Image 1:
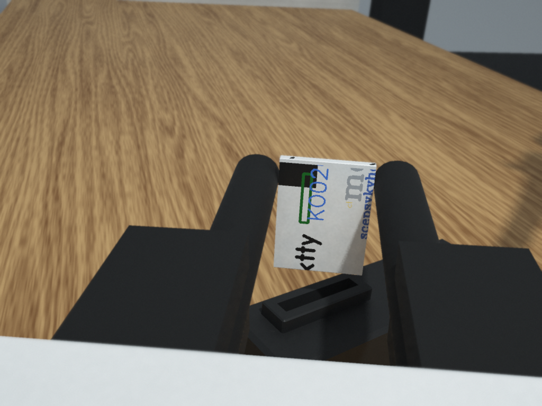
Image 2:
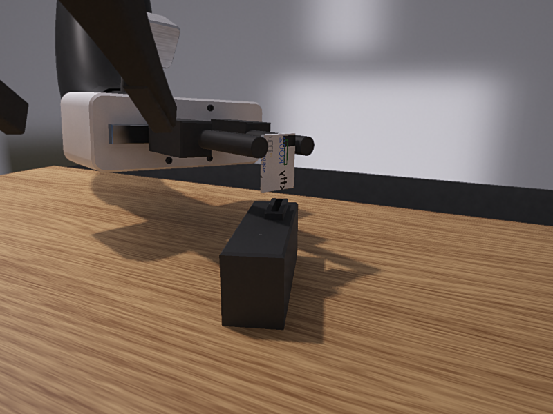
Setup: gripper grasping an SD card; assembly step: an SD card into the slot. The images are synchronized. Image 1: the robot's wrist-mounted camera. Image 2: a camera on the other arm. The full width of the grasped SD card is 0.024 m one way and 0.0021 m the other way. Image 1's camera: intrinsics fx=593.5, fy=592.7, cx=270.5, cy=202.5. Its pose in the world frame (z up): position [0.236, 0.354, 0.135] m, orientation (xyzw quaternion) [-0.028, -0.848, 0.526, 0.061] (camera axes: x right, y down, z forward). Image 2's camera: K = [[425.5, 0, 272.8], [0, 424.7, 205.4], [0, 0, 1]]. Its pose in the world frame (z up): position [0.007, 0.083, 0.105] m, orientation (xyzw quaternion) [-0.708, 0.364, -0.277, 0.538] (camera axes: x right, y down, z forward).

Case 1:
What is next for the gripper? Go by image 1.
Roll the SD card 41.0° counterclockwise, as seen from its top. Move the SD card 1.3 mm right and 1.2 mm away from the camera. Then guide it straight in.
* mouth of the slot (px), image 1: (319, 293)
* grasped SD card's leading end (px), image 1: (317, 269)
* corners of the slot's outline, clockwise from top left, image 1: (277, 303), (348, 277), (358, 285), (286, 311)
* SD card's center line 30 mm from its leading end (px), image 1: (327, 167)
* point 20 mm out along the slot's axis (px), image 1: (327, 231)
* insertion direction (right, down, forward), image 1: [-0.07, 0.90, 0.44]
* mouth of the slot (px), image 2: (277, 205)
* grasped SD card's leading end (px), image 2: (277, 189)
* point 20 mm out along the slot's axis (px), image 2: (277, 170)
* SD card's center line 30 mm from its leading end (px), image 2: (278, 137)
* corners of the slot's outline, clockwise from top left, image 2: (276, 199), (282, 199), (278, 211), (270, 211)
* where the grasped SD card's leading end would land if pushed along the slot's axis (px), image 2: (277, 204)
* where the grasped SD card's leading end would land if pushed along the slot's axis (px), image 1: (314, 295)
